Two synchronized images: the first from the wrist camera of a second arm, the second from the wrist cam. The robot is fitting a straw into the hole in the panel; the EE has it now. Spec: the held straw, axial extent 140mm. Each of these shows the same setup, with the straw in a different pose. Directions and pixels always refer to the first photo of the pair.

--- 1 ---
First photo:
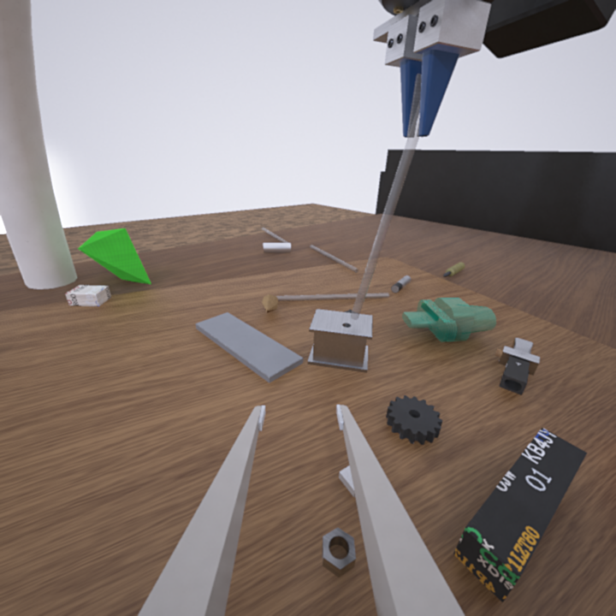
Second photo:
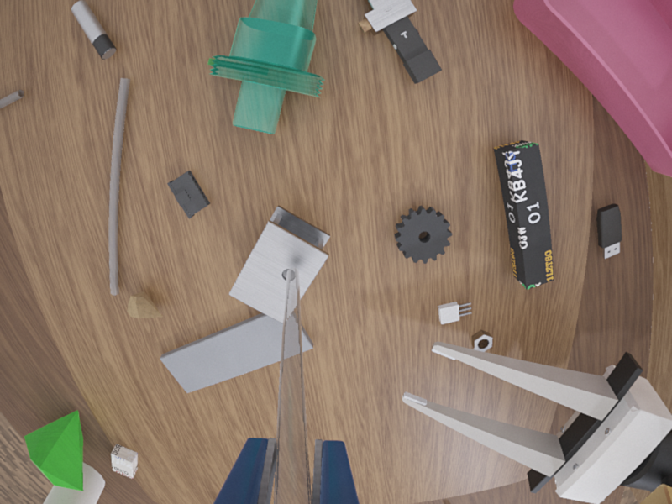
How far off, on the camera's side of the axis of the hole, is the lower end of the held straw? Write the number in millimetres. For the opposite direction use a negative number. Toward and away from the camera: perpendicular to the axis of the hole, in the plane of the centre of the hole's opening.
0.7

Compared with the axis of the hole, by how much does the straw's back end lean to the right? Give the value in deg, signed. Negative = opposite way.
10

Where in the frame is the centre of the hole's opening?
(346, 325)

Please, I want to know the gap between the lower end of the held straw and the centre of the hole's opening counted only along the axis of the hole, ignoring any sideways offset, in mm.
7.5

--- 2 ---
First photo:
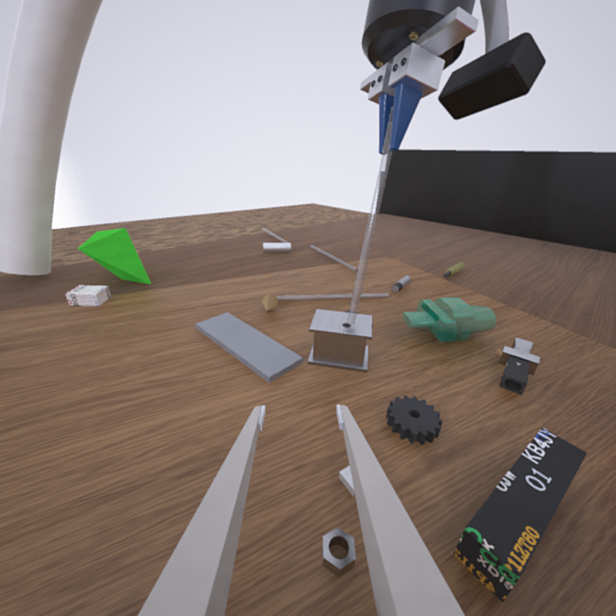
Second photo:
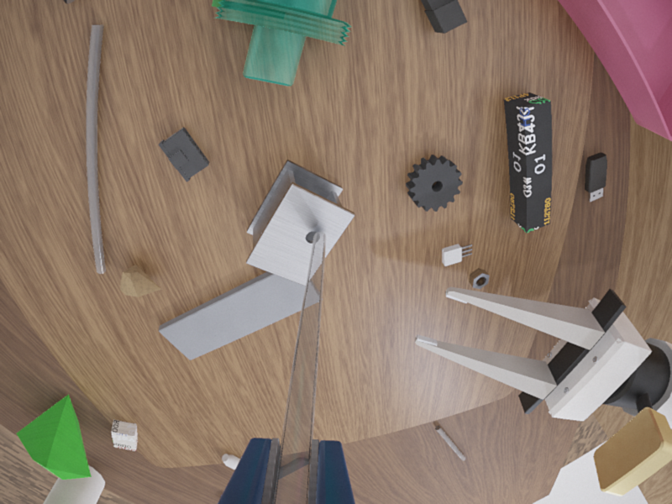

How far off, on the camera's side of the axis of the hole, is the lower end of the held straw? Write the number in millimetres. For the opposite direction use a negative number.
1.9

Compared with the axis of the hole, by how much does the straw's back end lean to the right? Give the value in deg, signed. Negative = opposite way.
6

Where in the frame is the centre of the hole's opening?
(346, 325)

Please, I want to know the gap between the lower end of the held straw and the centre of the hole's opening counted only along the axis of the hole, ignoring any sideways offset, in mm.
3.3

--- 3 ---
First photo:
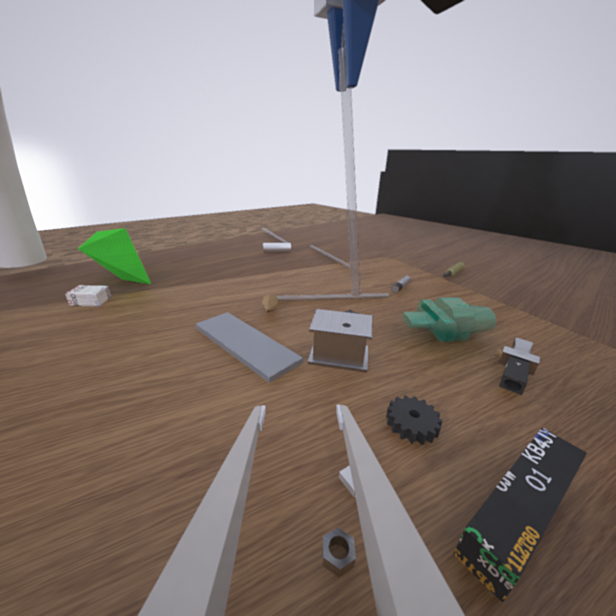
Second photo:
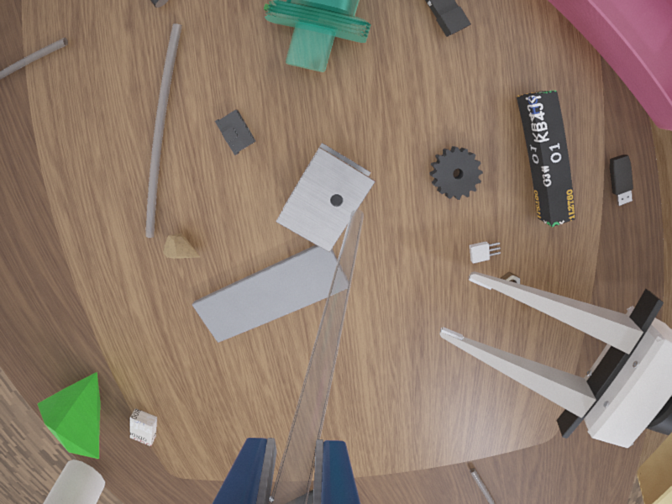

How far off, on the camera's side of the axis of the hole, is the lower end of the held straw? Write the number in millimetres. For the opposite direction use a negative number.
8.1

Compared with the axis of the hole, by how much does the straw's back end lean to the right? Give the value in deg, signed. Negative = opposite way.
-9

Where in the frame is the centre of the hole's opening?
(346, 325)

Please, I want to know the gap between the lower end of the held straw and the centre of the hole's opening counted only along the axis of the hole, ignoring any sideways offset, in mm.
29.7
